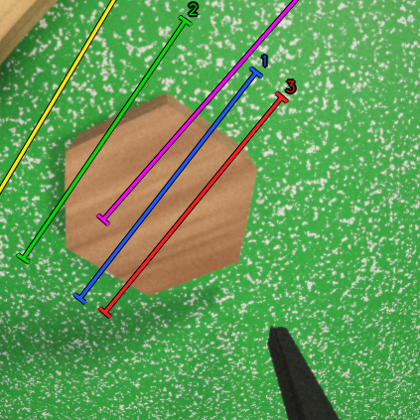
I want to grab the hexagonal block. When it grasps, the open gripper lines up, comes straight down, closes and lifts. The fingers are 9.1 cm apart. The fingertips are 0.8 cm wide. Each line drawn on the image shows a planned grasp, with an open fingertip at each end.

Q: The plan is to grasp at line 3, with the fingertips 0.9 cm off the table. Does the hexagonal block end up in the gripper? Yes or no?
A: Yes
